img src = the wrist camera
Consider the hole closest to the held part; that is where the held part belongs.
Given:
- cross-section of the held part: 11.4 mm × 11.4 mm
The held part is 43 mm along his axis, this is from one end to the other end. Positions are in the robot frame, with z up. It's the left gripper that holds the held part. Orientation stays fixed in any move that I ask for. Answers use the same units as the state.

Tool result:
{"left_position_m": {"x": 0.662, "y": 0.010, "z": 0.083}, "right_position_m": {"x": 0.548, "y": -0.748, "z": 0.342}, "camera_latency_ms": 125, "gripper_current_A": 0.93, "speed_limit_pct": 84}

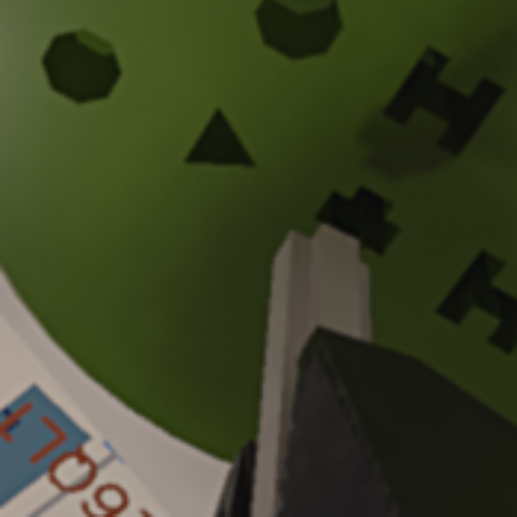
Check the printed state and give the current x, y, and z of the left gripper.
{"x": 0.662, "y": 0.010, "z": 0.083}
